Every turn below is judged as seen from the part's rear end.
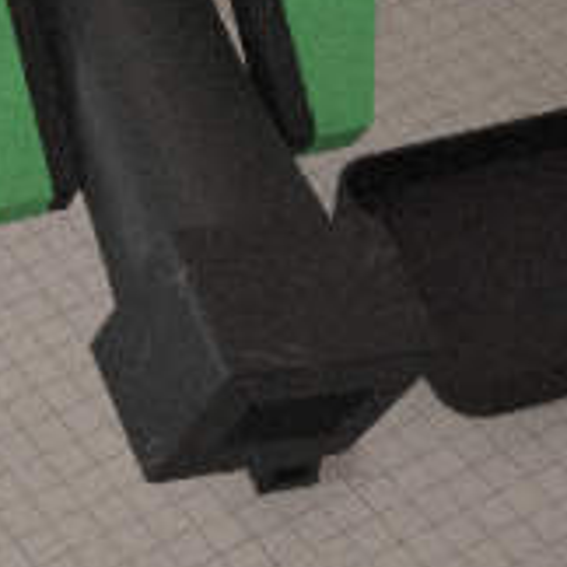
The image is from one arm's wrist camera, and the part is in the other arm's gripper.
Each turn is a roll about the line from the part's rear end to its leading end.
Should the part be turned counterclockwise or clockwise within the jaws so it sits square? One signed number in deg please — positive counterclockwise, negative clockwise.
-18
